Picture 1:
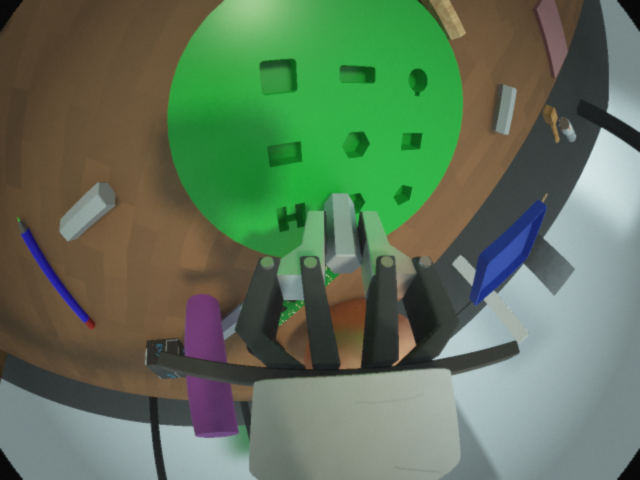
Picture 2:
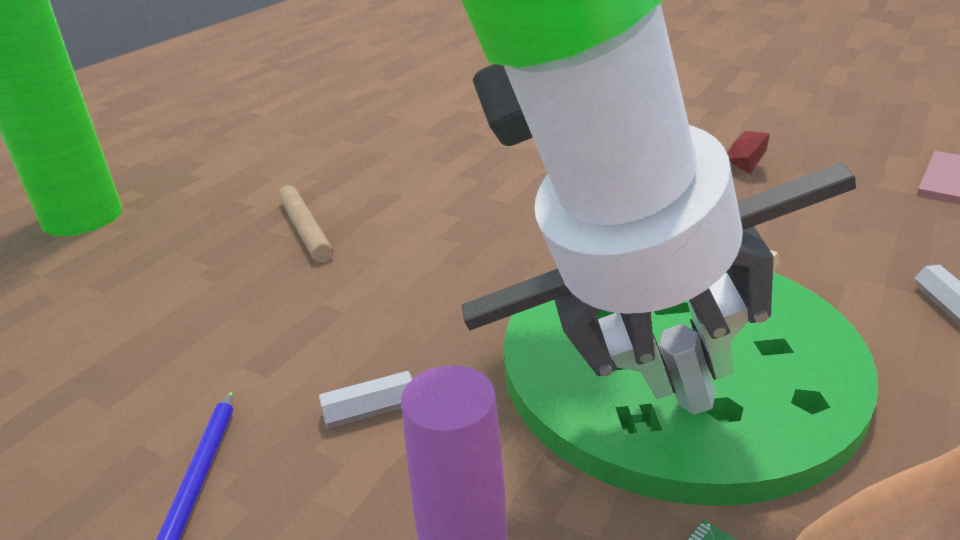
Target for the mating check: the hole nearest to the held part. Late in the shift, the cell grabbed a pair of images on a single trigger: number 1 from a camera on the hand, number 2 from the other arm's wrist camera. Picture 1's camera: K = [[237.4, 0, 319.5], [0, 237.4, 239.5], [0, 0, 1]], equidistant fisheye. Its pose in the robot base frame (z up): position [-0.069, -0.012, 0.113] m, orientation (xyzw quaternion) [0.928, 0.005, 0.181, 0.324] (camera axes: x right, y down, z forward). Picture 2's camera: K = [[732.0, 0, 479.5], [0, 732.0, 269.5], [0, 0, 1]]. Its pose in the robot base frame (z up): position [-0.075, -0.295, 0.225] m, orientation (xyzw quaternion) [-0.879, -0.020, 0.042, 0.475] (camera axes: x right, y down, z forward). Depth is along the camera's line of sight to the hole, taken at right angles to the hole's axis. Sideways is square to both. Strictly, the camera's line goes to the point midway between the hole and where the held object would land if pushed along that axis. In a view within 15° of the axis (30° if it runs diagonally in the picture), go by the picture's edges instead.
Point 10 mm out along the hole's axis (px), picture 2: (727, 391)
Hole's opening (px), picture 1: (353, 204)
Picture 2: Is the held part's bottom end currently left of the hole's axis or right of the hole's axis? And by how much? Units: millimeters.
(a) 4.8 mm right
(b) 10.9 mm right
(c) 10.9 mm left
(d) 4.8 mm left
c
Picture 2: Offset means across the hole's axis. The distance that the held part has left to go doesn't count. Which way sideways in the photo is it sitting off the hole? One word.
left
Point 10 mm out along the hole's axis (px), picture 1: (361, 214)
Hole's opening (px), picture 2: (724, 409)
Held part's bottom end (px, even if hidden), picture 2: (697, 399)
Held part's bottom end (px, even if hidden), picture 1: (339, 202)
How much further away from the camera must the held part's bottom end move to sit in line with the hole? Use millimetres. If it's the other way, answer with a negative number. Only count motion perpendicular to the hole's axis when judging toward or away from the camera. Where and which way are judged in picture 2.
0.0
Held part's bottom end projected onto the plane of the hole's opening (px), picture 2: (696, 404)
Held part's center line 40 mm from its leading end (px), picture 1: (344, 265)
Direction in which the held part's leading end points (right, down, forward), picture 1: [0.00, -0.75, 0.66]
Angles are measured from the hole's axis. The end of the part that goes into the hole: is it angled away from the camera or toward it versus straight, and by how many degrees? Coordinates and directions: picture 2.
Away from the camera, 16°
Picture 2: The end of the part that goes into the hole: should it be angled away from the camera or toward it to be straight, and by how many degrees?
Toward the camera, 16°
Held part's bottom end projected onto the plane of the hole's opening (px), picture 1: (337, 200)
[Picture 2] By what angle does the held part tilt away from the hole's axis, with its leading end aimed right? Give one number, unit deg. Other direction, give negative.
14
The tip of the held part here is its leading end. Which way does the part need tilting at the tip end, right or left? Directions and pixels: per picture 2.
Left
